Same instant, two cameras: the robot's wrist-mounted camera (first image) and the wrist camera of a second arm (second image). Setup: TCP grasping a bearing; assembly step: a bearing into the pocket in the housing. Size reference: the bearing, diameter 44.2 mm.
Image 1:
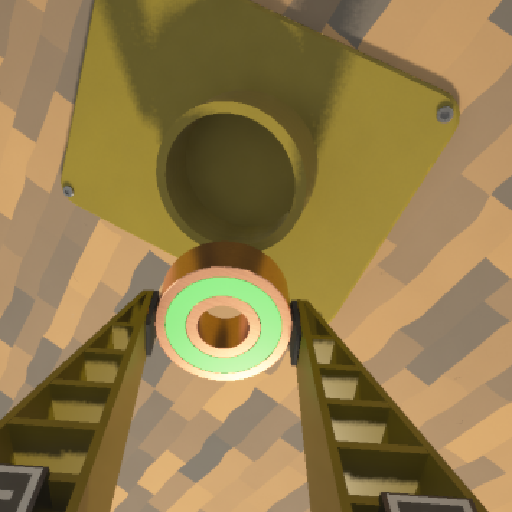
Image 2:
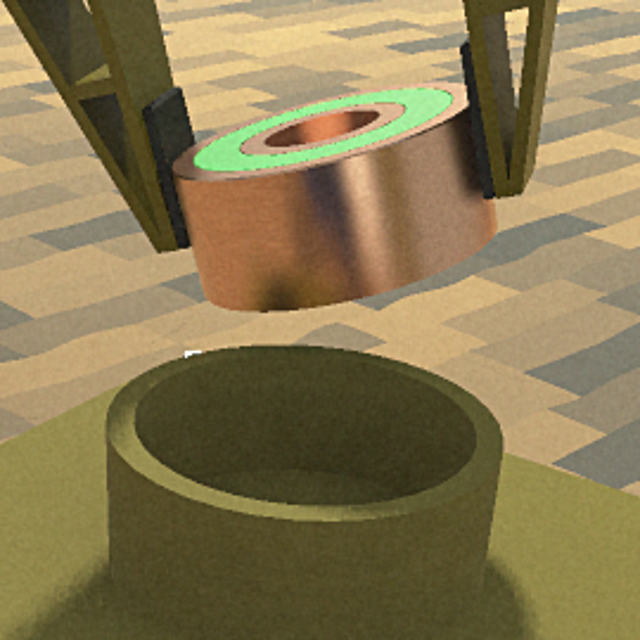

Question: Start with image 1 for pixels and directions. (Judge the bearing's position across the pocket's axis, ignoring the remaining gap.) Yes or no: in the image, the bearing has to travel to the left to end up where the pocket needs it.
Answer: Yes
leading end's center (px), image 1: [224, 298]
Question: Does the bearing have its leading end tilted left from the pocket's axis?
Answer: yes
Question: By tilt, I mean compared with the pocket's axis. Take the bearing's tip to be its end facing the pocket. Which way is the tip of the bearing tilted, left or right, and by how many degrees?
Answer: Left, 17 degrees
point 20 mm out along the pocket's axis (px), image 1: [206, 204]
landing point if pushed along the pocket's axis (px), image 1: [233, 286]
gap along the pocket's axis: 0.92 cm
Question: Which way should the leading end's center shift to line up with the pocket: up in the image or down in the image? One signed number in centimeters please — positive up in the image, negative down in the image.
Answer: 3.83
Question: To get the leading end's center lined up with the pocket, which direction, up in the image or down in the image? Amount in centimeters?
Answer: up, 3.83 cm
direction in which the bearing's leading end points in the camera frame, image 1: [0.06, -0.51, 0.86]
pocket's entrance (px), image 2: [305, 423]
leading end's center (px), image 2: [348, 255]
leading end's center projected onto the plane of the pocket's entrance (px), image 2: [343, 315]
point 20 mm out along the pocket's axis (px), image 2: [315, 271]
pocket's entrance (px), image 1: [227, 183]
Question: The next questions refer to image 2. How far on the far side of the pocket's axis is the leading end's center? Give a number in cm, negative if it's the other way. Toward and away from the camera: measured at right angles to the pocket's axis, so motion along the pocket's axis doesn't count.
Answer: 3.81
